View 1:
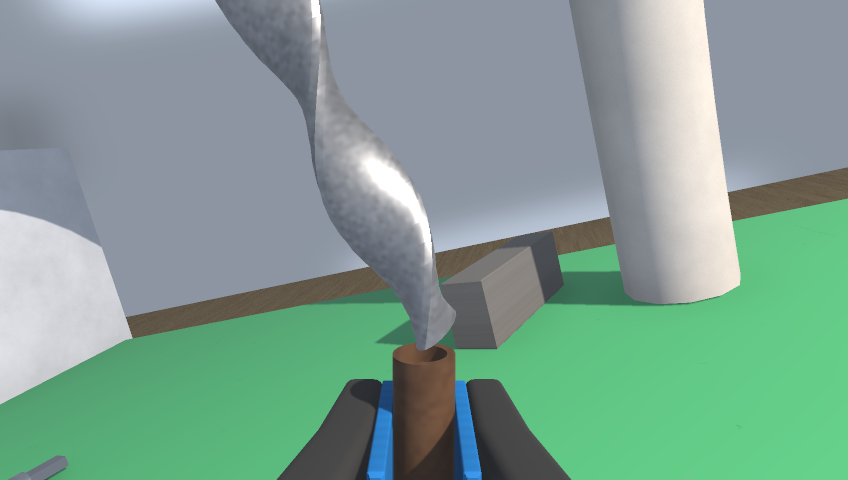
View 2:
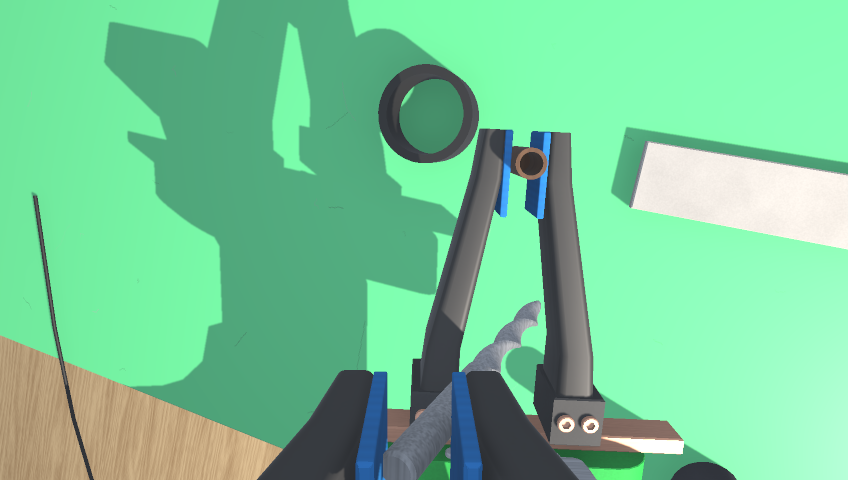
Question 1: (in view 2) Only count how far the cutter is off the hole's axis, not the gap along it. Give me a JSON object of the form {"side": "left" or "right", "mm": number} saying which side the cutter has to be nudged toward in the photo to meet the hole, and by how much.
{"side": "right", "mm": 1.0}
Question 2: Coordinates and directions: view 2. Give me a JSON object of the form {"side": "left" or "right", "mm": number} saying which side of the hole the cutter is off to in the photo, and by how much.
{"side": "left", "mm": 1.0}
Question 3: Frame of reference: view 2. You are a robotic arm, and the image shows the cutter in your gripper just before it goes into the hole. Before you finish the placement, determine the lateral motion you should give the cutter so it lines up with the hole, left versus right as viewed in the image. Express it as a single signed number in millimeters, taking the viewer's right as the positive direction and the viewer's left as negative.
+1.0 mm
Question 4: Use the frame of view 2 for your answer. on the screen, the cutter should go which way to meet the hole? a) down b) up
b
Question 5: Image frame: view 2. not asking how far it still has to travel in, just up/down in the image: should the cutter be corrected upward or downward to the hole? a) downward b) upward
b
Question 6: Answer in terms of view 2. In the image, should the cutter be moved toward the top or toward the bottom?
Top
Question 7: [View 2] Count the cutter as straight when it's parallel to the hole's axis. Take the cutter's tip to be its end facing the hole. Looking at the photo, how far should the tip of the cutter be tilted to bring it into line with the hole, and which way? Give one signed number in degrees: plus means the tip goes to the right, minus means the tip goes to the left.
-26°
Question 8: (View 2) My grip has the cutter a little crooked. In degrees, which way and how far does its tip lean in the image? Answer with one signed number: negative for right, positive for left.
-26°
